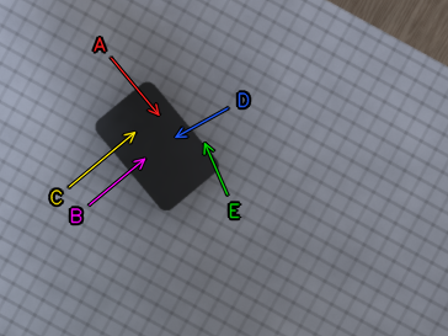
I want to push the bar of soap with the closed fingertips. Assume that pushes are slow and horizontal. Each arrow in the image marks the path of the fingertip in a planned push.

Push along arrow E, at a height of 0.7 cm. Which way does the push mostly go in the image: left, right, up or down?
up

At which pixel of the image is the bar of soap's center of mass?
[157, 147]

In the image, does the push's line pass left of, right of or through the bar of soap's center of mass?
Right of it

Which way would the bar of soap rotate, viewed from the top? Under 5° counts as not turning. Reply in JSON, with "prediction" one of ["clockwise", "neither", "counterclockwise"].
{"prediction": "counterclockwise"}
